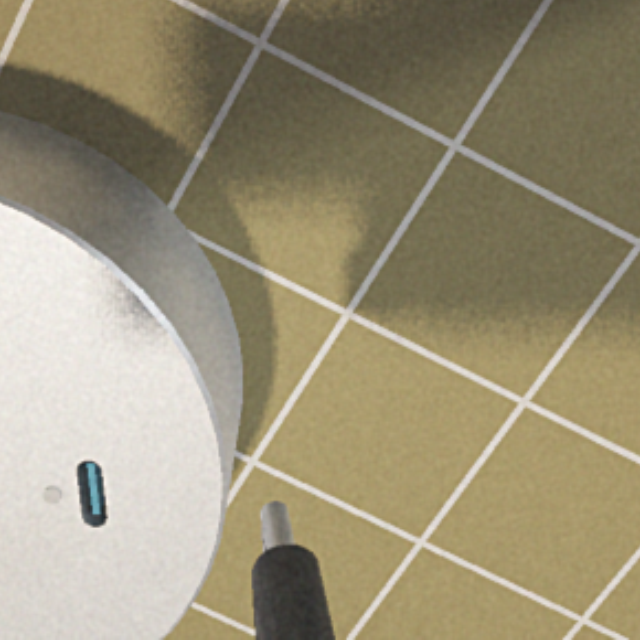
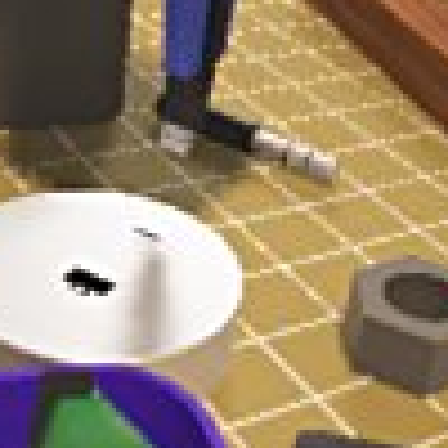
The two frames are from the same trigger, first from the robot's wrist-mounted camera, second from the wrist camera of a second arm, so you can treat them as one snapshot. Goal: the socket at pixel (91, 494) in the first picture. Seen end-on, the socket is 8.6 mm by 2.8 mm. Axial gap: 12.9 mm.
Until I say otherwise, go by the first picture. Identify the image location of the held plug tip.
(275, 535)

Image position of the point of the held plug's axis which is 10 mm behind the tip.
(291, 625)

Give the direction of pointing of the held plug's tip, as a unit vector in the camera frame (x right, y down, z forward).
[-0.13, -0.36, 0.93]

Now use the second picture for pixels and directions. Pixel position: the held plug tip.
(172, 149)

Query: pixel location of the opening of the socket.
(147, 234)

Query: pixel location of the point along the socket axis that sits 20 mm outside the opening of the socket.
(155, 162)

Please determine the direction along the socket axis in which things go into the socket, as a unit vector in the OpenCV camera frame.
[-0.08, 0.91, 0.40]

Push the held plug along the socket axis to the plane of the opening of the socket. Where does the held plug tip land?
(167, 192)

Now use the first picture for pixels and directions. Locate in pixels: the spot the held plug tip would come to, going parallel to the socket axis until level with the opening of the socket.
(282, 445)

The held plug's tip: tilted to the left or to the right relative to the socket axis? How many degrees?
Left, 11°

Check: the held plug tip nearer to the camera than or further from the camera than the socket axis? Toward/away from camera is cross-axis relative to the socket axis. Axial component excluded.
Nearer

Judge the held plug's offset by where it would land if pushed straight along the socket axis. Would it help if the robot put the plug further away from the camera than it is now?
Yes
